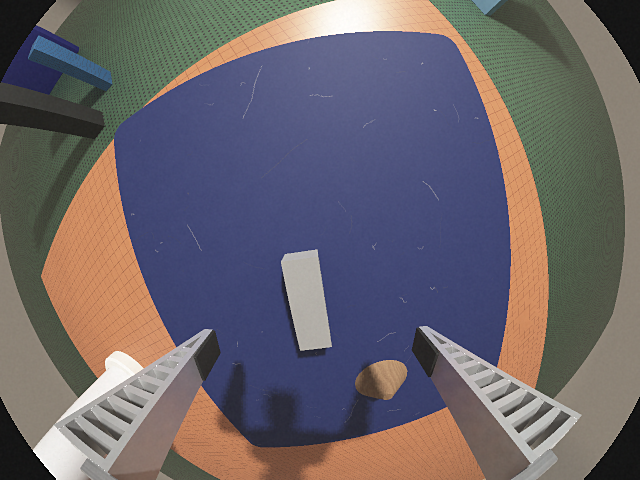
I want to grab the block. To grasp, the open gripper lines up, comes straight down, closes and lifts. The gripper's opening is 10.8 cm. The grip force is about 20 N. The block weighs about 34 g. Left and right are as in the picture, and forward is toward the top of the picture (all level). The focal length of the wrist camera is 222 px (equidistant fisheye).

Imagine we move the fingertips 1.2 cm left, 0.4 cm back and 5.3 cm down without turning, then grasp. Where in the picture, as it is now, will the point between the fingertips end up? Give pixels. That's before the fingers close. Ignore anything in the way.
(298, 307)

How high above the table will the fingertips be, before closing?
1.1 cm

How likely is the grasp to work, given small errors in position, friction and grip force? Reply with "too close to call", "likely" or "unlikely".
likely

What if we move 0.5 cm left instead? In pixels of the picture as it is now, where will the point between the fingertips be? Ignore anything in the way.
(306, 347)

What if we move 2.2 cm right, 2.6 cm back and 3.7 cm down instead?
(346, 343)

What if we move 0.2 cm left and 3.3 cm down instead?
(312, 316)

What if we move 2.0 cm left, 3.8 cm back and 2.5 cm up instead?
(279, 425)

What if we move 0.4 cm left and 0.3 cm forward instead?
(309, 342)

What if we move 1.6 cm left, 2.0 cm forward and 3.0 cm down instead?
(288, 290)

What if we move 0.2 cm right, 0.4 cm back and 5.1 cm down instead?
(318, 309)

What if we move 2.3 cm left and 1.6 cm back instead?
(275, 367)
